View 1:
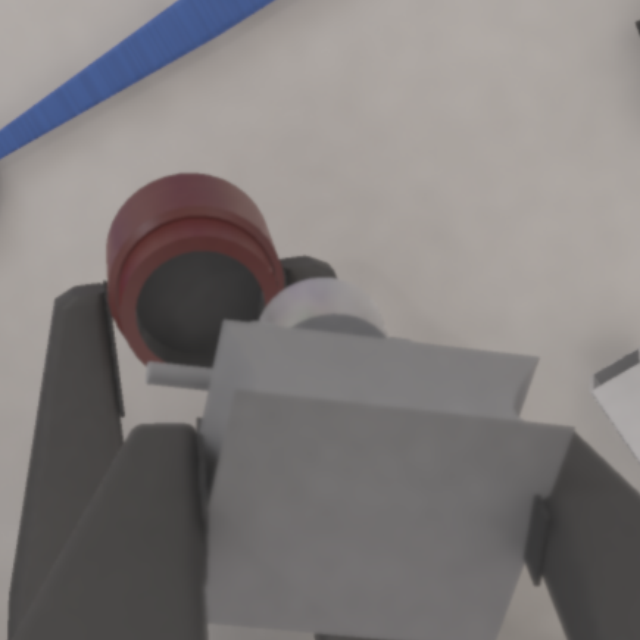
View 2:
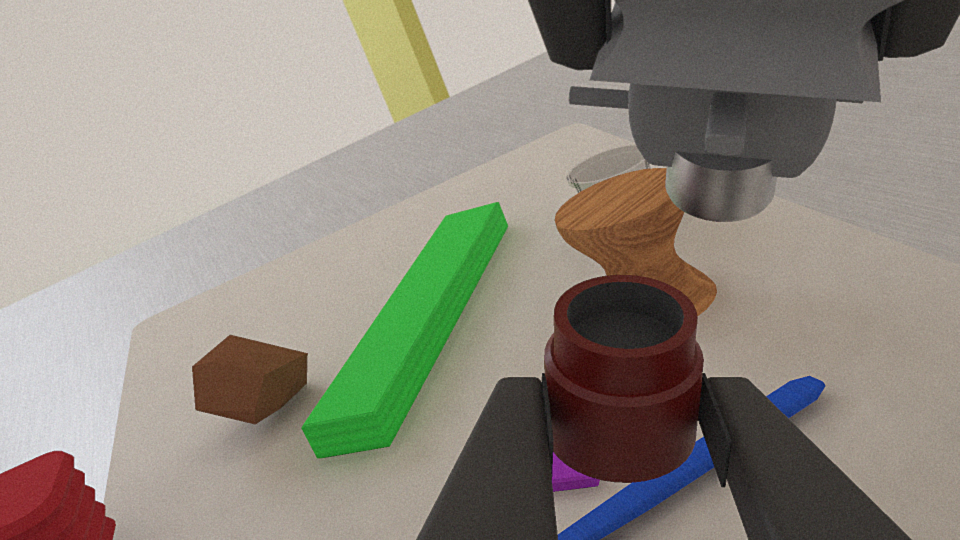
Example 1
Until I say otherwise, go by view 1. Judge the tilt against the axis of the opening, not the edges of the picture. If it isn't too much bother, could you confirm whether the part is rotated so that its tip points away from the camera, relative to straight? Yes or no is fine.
No
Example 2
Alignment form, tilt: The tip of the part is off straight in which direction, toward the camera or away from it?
The tip is off straight by 8° toward the camera.
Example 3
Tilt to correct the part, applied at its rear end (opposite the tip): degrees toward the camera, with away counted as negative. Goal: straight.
8°
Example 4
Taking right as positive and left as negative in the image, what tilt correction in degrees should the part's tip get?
-3°
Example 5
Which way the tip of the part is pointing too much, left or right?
It points too much to the right.
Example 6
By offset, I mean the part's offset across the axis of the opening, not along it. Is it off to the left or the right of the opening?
right
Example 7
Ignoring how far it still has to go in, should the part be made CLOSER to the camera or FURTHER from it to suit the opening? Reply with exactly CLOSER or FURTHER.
FURTHER
